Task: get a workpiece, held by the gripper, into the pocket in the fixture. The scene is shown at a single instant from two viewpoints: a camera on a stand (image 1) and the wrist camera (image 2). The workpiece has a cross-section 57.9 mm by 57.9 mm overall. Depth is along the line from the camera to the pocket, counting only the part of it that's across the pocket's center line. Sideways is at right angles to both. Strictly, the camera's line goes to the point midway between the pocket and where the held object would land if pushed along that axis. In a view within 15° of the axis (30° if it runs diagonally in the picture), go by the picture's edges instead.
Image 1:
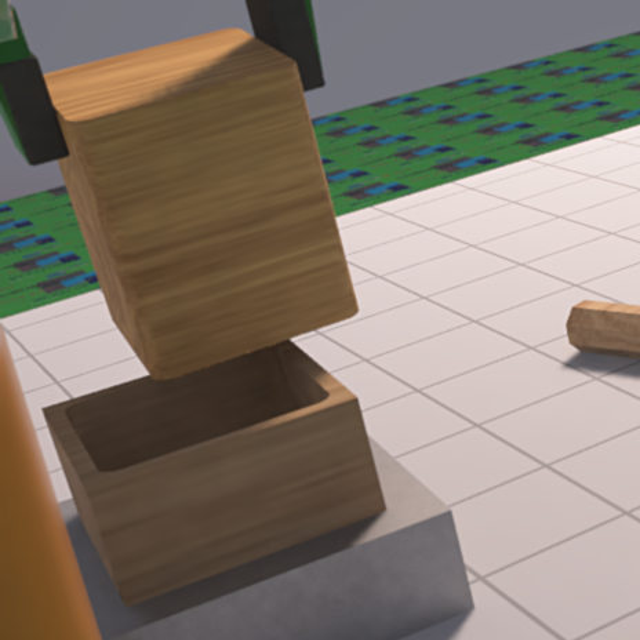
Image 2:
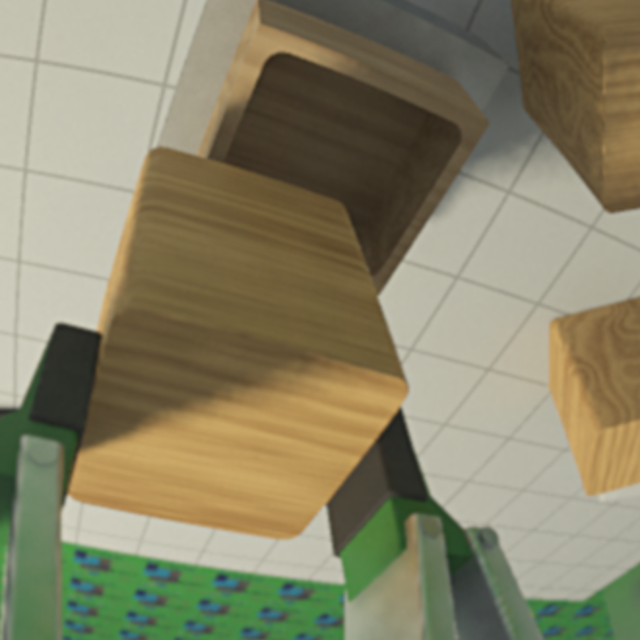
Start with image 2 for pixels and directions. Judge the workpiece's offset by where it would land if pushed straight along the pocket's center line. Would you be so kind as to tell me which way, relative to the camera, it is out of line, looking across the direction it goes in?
Away from the camera
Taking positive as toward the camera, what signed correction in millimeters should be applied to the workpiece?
+20.1 mm
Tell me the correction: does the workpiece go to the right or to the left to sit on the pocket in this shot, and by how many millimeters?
To the right, 33.0 millimeters
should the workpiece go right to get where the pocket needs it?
yes
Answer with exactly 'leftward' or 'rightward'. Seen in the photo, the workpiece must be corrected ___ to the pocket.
rightward
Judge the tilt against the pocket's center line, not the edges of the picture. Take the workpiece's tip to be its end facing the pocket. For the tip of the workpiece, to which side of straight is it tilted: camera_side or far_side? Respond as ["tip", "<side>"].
["tip", "far_side"]
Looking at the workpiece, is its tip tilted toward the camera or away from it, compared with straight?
away
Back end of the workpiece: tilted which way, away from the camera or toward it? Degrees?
Toward the camera, 4°
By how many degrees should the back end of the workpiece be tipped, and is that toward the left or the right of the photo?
4°, toward the left.
